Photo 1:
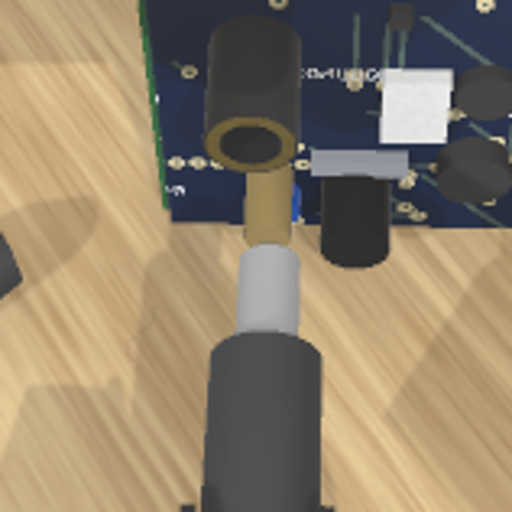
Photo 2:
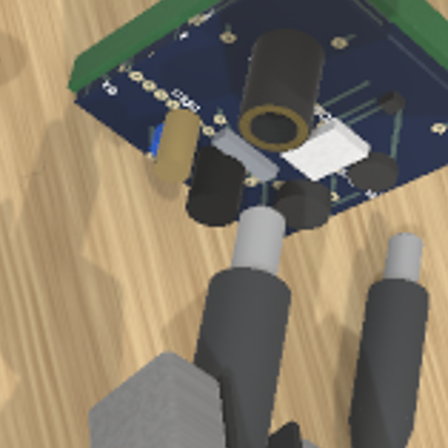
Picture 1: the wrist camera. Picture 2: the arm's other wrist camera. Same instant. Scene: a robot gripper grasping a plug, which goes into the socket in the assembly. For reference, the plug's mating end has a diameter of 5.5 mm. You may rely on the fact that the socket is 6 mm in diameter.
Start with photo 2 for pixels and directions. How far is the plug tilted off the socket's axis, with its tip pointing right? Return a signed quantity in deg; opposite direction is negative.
-1
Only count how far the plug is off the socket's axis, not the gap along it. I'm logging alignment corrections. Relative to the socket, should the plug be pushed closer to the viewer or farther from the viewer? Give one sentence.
It should be pushed closer to the viewer.
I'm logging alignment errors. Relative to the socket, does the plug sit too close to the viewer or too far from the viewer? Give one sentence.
It sits too far from the viewer.
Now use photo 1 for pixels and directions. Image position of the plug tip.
(270, 254)
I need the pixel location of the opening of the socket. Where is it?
(250, 144)
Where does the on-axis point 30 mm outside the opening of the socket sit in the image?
(235, 434)
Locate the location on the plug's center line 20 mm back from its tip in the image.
(262, 455)
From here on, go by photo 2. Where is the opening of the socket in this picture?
(273, 128)
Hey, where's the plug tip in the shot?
(263, 215)
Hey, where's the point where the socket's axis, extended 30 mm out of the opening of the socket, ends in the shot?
(232, 336)
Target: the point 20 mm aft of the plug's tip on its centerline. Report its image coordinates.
(237, 357)
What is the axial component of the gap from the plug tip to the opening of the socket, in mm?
11 mm
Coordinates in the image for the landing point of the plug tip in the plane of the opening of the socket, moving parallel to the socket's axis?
(277, 142)
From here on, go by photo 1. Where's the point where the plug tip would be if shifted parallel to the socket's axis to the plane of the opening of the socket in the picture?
(274, 153)
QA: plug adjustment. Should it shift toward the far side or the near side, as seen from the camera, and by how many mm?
Near side, 1 mm
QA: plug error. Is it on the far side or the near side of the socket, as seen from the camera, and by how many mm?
Far side, 1 mm
